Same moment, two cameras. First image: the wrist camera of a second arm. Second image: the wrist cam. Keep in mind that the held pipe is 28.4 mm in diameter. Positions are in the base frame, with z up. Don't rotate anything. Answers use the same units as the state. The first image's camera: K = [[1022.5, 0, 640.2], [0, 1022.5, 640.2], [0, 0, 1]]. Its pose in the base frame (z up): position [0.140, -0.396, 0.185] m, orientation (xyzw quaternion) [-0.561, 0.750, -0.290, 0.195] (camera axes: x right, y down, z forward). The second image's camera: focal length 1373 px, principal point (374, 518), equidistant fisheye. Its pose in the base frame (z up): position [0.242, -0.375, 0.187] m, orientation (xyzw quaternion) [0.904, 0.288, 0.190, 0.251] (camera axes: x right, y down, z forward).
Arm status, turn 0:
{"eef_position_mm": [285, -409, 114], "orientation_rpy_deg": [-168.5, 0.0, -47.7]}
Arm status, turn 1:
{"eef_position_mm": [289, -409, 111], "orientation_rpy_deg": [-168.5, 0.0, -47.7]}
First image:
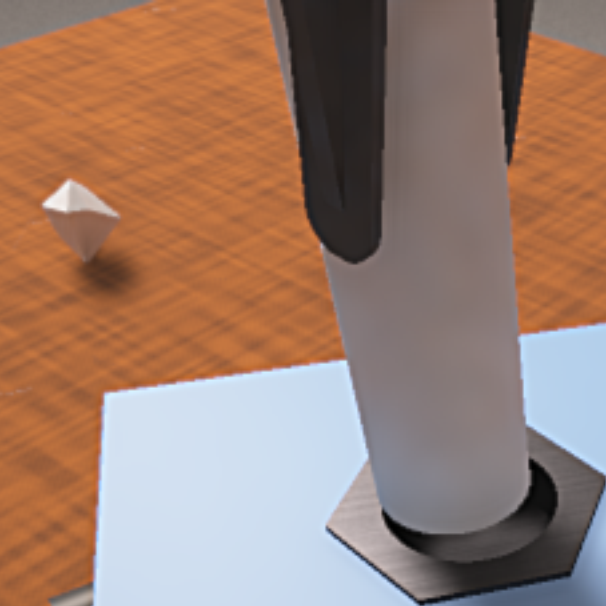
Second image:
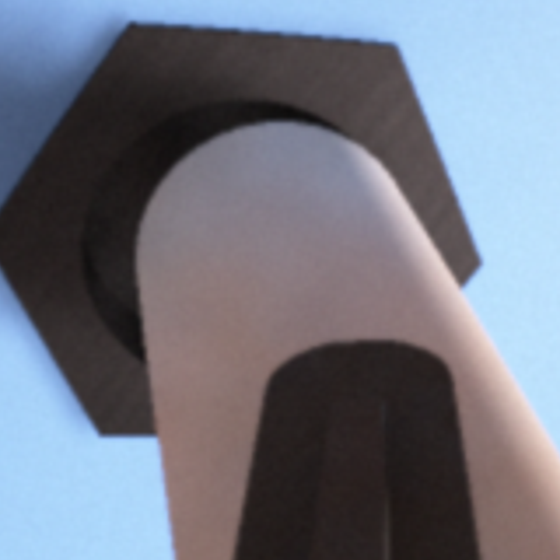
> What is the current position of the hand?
[289, -409, 111]

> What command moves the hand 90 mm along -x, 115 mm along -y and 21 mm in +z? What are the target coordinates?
[199, -524, 132]

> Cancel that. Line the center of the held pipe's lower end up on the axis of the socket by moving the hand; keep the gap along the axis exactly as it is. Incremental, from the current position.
[-2, -2, 0]

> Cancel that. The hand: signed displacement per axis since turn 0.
[4, 0, -3]
